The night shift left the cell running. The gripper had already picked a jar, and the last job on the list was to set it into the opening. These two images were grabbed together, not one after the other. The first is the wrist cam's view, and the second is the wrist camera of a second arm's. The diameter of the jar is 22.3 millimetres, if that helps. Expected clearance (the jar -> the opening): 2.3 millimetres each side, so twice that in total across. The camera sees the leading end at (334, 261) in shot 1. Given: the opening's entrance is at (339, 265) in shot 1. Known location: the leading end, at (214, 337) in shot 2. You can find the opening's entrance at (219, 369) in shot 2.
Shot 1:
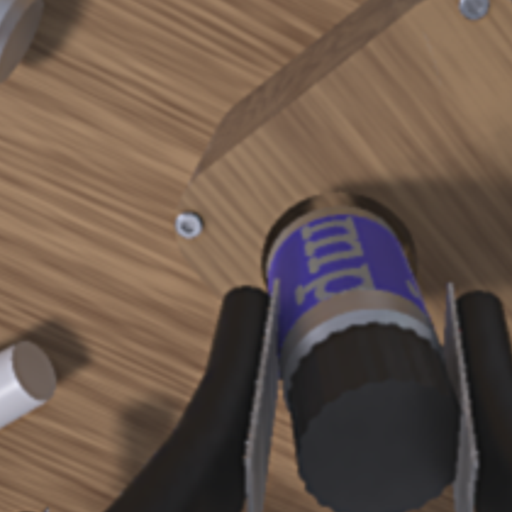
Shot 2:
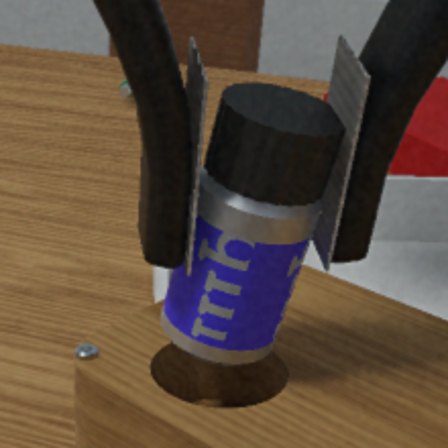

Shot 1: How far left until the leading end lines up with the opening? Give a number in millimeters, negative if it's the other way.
-1

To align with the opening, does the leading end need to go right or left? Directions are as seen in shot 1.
Right

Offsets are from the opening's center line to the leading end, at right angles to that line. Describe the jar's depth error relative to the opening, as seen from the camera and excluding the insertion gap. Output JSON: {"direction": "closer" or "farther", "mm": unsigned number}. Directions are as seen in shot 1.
{"direction": "closer", "mm": 3}

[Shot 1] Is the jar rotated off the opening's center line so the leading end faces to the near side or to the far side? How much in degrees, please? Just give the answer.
Near side, 4°

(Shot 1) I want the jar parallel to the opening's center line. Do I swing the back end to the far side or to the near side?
Near side

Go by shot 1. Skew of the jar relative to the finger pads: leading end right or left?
Left
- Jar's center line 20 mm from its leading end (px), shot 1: (352, 330)
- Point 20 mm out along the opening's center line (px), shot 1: (335, 323)
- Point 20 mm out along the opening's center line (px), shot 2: (227, 275)
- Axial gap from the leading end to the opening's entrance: 5 mm
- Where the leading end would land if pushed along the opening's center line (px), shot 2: (212, 361)
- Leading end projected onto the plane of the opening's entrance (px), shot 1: (335, 248)
